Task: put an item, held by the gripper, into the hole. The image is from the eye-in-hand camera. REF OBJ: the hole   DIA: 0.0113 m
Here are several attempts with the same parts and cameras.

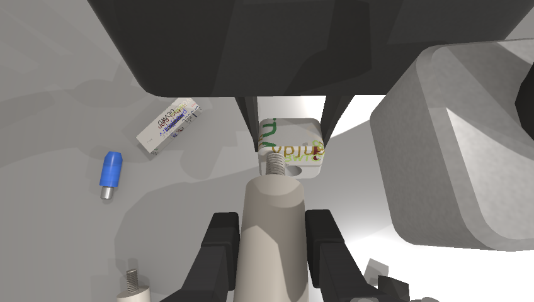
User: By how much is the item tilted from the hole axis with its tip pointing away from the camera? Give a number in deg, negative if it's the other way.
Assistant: 0.2
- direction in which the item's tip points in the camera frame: [0.05, -0.78, 0.62]

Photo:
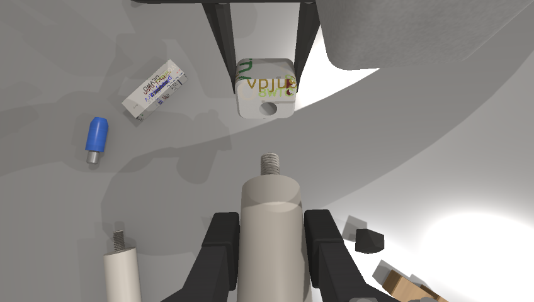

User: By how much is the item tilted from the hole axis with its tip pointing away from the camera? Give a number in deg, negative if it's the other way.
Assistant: 0.0
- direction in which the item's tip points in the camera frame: [-0.02, -0.78, 0.62]

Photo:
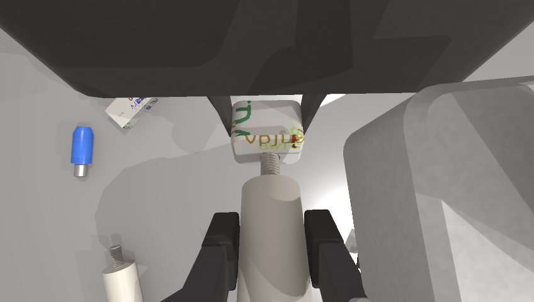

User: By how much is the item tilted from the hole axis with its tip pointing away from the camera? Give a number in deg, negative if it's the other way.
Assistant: 9.6
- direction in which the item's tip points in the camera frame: [-0.02, -0.78, 0.62]
